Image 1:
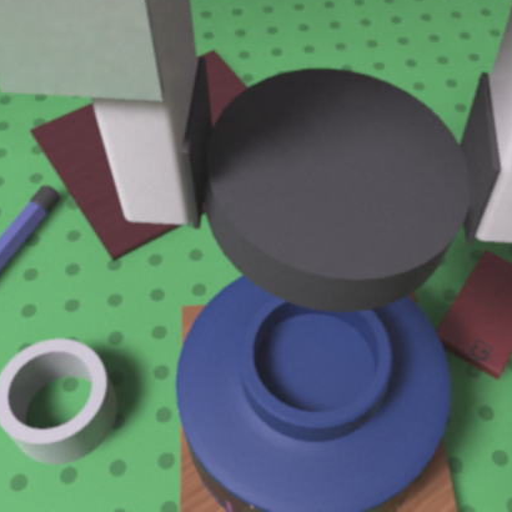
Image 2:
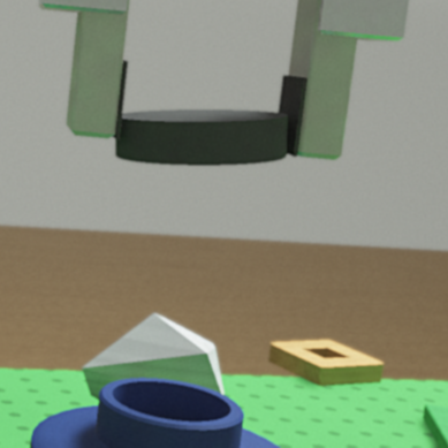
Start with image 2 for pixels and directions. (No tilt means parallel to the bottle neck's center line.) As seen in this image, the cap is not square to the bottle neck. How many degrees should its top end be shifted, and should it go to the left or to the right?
6 degrees, to the right
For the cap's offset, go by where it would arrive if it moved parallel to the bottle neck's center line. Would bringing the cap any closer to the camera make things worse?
No
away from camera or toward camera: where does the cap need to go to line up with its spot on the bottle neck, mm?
toward camera, 2 mm
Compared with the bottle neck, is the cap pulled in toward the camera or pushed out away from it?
Pushed out
